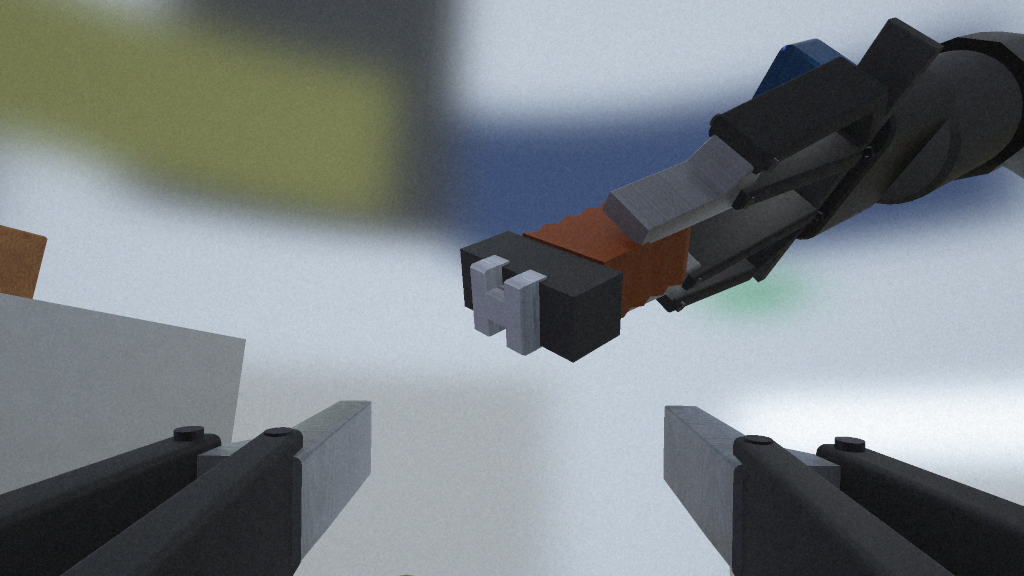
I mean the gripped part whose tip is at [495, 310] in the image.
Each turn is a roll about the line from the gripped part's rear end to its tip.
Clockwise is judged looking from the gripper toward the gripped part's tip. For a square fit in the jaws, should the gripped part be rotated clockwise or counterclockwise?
Counterclockwise
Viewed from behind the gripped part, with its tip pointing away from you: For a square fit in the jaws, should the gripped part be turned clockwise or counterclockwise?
Counterclockwise
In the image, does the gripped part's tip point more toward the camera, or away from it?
Toward
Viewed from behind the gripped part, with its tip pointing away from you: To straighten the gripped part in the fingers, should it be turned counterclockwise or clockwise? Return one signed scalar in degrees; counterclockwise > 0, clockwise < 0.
25.9
